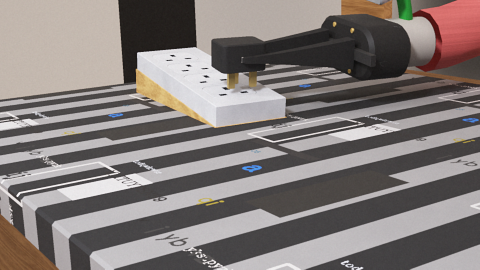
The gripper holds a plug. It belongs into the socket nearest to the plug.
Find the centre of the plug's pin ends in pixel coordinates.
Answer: (238, 85)

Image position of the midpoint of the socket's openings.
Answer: (229, 90)

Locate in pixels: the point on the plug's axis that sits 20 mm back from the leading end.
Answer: (238, 64)

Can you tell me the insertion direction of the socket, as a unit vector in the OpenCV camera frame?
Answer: [-0.03, 0.94, 0.35]

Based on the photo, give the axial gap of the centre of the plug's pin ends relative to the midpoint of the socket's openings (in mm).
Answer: 5.3

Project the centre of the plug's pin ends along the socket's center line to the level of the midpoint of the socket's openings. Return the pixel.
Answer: (238, 90)
